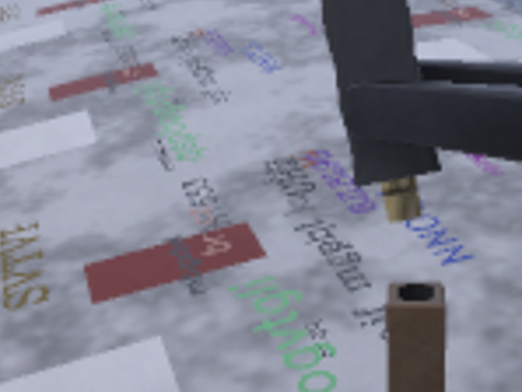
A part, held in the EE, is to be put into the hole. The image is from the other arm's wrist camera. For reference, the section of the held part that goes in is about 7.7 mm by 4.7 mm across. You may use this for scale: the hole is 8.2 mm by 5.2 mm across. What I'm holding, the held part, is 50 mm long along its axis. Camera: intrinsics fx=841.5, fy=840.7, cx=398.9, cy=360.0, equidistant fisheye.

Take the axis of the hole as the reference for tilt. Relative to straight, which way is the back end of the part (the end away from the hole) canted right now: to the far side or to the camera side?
Far side

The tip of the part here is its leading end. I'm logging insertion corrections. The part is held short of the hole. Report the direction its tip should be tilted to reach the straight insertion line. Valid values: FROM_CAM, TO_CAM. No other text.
FROM_CAM

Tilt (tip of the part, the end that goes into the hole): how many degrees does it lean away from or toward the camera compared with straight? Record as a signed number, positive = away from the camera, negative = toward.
-10°

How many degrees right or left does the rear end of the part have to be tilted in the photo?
10° right.

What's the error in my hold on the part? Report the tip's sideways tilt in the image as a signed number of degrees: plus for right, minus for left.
10°

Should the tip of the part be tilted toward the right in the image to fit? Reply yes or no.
no

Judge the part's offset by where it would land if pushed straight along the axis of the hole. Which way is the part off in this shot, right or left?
It's off to the left.
